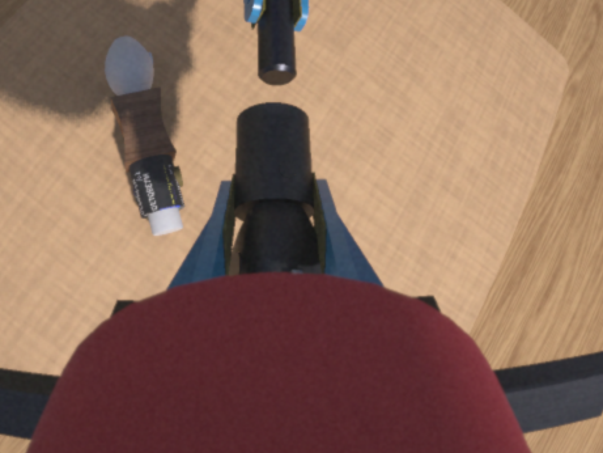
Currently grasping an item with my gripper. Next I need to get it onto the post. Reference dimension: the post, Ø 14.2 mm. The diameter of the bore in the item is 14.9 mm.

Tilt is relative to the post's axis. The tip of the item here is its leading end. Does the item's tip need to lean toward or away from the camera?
It needs to lean toward the camera.
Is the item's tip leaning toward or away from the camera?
It's leaning away from the camera.
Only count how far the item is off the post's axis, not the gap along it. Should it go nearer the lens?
No
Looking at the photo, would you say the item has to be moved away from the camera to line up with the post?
Yes
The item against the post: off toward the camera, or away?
toward the camera
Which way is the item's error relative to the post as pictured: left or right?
Left
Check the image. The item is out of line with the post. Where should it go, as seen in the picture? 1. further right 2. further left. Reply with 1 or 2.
1
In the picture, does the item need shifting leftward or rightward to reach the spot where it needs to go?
It needs shifting rightward.
